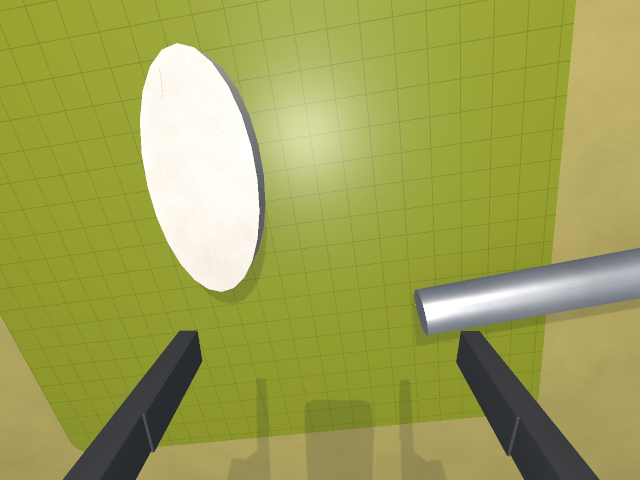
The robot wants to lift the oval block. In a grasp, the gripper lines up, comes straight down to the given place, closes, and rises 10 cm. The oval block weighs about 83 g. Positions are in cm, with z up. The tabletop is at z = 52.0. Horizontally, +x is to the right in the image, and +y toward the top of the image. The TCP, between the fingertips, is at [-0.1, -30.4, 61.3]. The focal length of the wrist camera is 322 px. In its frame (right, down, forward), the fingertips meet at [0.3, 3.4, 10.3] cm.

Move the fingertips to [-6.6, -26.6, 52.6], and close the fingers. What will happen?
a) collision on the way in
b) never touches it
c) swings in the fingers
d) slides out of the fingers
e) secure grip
e

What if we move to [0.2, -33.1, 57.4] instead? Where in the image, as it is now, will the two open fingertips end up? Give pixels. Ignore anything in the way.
[245, 341] and [423, 342]

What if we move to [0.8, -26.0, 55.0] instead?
[260, 178] and [439, 176]

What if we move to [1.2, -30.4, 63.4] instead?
[219, 399] and [542, 401]
